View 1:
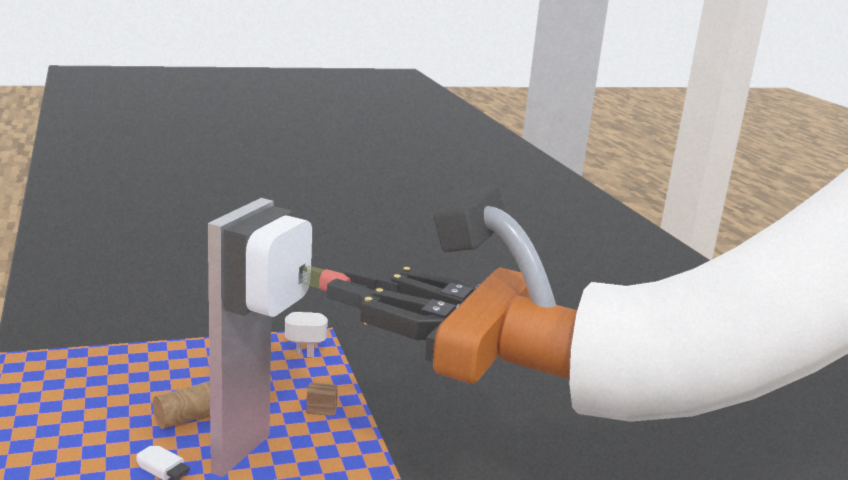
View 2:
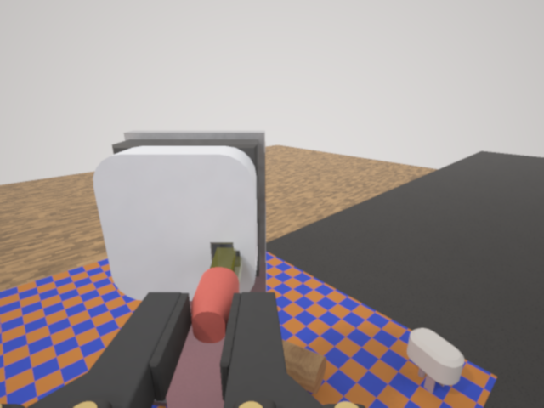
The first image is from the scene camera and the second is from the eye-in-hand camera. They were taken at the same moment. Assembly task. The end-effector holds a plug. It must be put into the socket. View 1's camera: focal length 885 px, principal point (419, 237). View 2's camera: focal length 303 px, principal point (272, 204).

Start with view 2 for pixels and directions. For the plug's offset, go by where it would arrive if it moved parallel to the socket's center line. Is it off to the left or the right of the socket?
right
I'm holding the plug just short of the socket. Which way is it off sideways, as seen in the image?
Right.
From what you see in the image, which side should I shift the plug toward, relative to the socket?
The left
